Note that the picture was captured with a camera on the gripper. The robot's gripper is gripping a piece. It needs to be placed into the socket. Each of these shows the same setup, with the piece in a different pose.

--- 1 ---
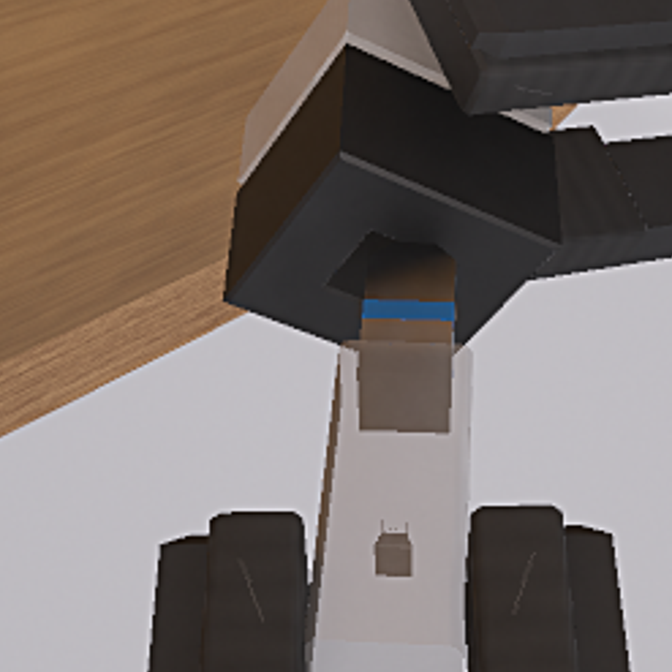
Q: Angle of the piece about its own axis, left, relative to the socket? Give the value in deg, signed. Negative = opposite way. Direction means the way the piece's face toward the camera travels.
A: 31.2
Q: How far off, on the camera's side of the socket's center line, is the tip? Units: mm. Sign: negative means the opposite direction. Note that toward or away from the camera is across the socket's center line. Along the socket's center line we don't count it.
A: 3.0
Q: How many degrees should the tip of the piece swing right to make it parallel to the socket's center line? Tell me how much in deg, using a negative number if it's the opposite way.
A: -2.6
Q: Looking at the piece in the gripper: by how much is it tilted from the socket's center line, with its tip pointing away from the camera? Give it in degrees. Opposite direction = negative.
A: 1.9

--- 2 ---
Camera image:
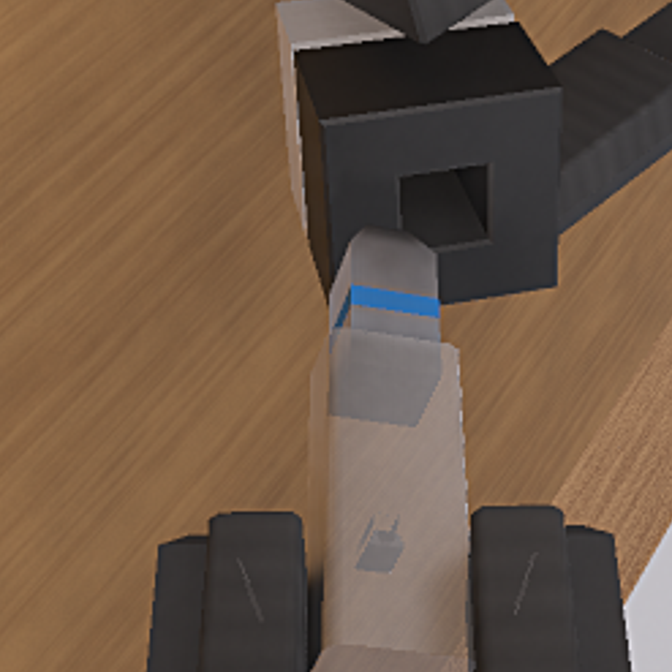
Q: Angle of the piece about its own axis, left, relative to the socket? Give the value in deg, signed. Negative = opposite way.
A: -16.2
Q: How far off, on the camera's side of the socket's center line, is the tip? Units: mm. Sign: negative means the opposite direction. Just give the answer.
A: 4.5
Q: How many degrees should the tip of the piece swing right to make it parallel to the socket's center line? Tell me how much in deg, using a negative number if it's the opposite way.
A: -15.4
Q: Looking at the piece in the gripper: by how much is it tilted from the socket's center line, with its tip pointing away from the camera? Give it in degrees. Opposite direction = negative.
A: -10.9

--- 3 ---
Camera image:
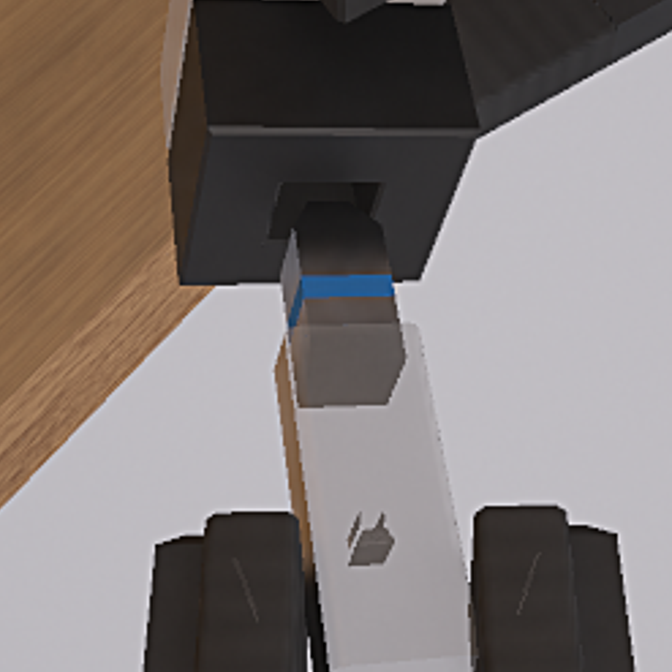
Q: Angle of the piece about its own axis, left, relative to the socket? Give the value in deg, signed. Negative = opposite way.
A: 0.0
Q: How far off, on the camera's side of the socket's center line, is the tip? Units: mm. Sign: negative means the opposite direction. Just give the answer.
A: 0.2
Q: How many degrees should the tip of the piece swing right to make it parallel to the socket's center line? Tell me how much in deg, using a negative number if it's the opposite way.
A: 0.2
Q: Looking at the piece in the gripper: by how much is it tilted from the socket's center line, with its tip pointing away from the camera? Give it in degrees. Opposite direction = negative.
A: -0.2

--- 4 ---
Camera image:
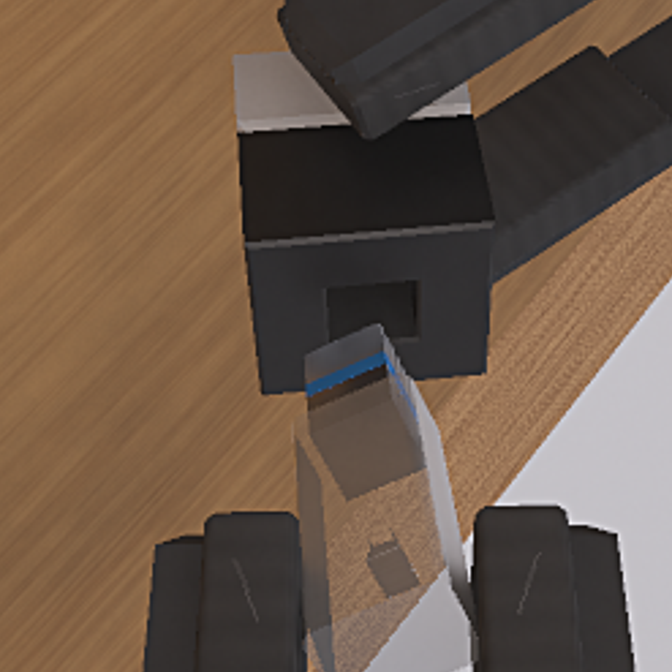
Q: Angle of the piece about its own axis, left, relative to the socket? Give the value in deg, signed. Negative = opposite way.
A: 21.4
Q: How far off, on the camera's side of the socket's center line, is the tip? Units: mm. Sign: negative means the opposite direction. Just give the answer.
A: -0.3
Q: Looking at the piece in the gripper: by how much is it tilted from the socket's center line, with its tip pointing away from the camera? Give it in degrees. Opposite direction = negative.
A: 22.0

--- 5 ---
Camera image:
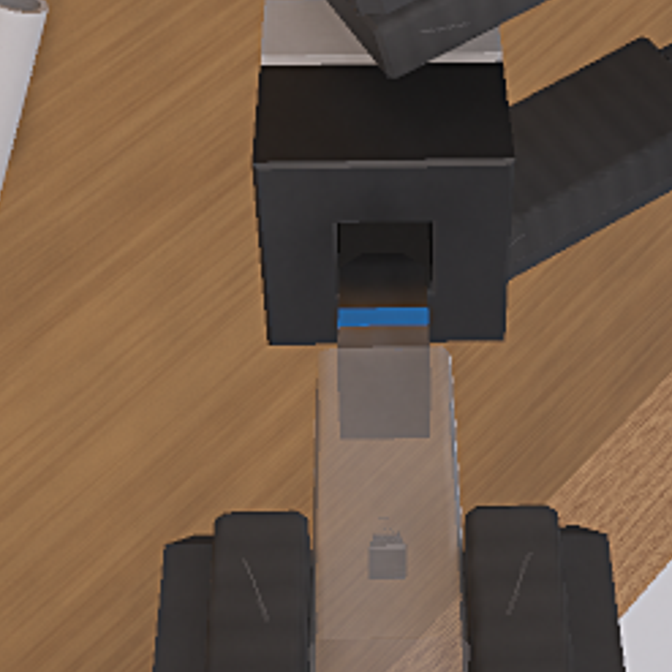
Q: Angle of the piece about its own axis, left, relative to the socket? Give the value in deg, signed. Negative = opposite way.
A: 0.0
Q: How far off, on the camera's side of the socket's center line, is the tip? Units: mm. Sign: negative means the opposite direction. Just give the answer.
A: 0.1
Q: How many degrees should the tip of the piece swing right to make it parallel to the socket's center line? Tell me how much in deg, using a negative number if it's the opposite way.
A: 0.0
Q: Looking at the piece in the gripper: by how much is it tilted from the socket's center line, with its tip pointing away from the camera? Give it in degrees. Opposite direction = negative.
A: 0.0

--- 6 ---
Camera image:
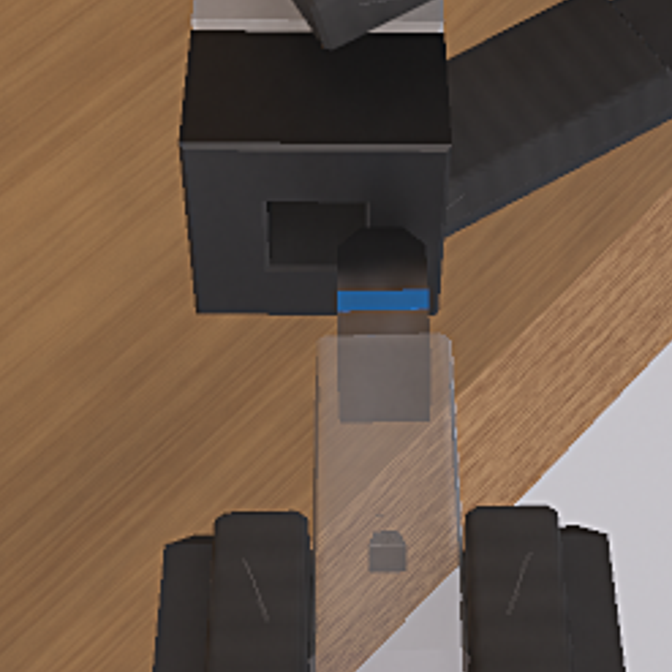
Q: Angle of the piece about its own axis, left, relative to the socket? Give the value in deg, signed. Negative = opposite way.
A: 2.0
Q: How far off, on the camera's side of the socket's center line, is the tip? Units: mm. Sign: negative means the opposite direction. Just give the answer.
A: -0.2
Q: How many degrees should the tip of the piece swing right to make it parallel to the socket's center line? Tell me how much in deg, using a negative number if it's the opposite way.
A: 0.0
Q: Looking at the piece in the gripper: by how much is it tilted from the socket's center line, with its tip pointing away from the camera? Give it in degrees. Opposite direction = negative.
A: 0.0

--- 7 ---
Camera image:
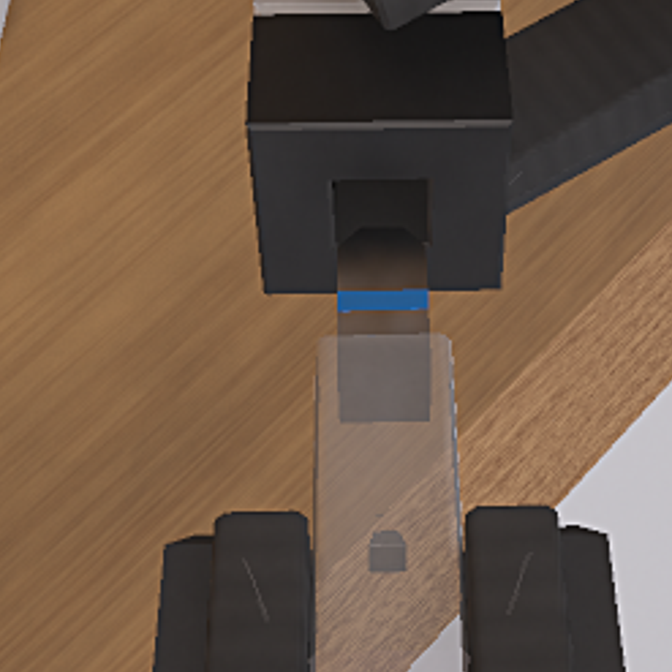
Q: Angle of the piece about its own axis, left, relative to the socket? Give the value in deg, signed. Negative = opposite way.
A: 0.0
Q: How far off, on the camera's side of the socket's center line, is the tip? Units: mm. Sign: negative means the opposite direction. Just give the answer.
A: 0.0
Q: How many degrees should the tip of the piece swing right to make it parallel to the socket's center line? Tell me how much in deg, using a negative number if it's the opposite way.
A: 0.0
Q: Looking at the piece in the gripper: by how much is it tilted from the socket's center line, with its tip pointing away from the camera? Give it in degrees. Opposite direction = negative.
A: 0.0

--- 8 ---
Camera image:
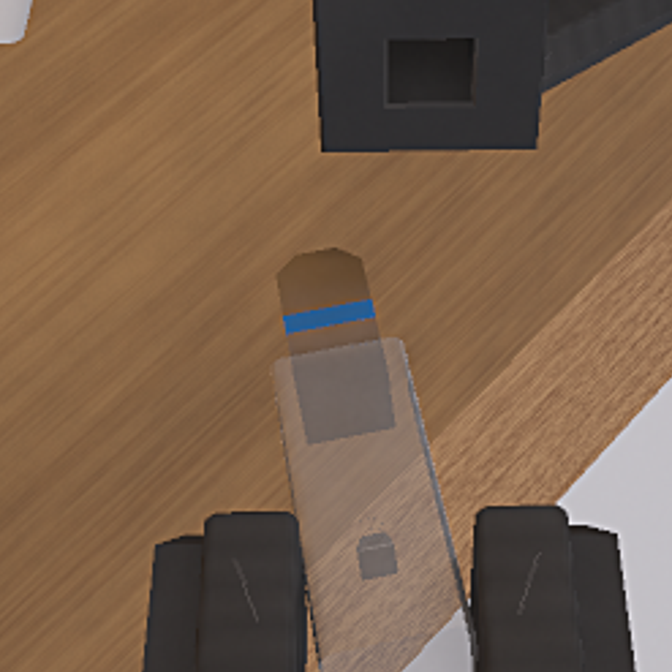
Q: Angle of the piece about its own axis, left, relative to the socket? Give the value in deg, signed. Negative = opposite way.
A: 4.1
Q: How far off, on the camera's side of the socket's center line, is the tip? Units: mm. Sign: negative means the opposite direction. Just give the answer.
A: -1.3
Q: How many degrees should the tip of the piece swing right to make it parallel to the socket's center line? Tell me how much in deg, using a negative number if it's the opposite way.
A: 9.3
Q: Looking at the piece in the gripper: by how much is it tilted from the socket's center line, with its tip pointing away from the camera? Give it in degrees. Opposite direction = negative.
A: 4.7
